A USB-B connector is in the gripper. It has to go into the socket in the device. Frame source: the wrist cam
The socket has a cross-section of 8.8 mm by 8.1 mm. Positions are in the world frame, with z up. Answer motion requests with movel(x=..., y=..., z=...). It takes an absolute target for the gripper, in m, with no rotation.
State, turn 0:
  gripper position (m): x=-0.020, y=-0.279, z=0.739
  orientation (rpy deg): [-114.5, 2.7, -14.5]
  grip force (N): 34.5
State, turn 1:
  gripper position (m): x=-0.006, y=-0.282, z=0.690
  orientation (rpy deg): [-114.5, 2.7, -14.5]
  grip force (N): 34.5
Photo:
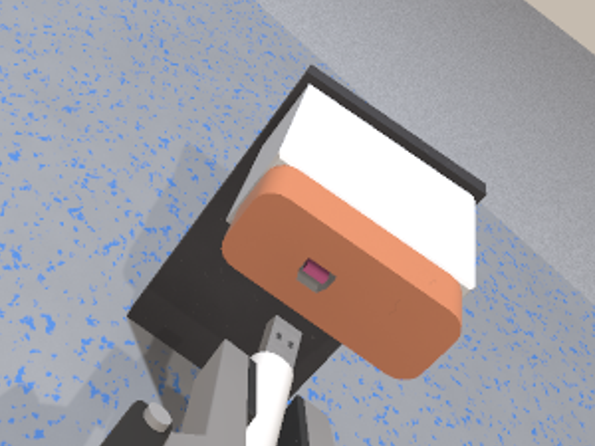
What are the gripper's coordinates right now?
x=-0.006, y=-0.282, z=0.690
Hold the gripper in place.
movel(x=-0.006, y=-0.282, z=0.690)
